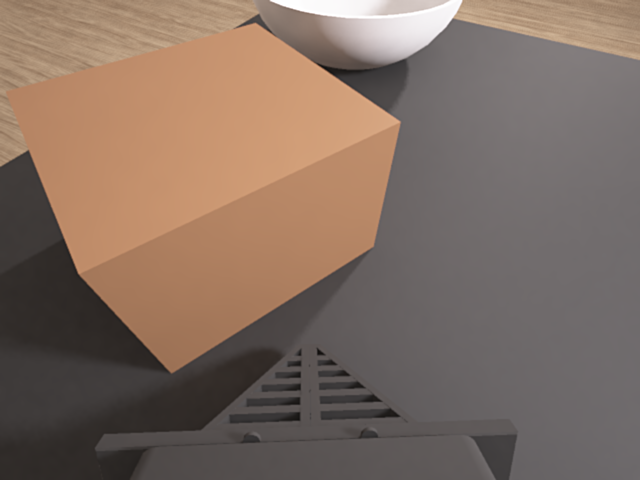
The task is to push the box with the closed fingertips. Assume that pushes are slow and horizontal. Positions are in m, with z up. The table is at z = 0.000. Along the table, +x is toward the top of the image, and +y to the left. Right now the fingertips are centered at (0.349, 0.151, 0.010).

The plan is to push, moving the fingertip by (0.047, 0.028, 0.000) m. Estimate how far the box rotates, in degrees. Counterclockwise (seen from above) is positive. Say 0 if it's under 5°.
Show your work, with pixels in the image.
The push goes from (309, 356) to (256, 266).
In the image, it goes mostly up.
The center of mass is at (217, 180). Projected to the push's height, it's at (229, 222).
The push's line passes through the center of mass.
Pushing up, through the center of mass, slides it with almost no turn.
Answer: 0
